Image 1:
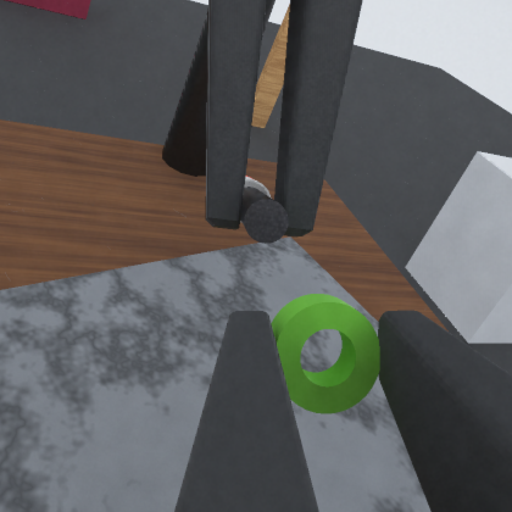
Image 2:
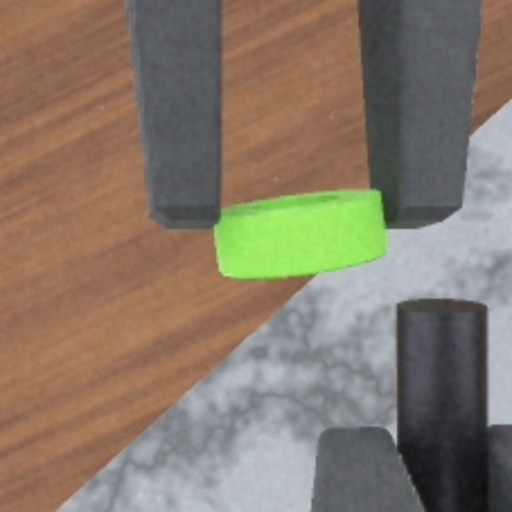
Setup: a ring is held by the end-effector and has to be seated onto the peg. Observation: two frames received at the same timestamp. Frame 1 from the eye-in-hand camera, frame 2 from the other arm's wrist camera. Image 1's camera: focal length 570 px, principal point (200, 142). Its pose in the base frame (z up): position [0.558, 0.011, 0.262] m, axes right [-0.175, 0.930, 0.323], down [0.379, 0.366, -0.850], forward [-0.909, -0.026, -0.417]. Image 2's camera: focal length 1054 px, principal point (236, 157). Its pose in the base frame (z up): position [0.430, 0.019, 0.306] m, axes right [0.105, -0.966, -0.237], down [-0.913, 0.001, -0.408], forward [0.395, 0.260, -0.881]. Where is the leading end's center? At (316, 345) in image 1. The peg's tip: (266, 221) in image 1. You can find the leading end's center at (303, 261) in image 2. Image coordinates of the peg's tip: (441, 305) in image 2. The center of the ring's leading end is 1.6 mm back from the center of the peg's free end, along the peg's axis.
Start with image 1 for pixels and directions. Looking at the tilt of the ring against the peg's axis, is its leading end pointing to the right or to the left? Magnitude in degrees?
left, 7.2°
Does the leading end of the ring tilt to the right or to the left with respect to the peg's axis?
left
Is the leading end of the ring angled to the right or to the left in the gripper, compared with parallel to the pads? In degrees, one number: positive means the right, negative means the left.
-8.4
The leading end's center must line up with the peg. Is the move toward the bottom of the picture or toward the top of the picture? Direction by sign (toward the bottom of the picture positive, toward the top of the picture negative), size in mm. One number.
-23.6
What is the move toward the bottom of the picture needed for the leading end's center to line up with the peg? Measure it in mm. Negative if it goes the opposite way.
-23.6
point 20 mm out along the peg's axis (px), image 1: (278, 234)
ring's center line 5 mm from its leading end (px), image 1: (324, 353)
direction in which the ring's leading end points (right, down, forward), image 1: [-0.11, 0.03, 0.99]
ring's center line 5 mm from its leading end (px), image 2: (297, 219)
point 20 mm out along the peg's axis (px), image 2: (440, 100)
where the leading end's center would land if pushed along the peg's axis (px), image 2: (303, 274)
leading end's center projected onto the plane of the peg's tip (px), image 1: (314, 342)
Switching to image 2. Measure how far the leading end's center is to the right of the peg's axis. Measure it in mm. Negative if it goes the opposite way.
-14.6
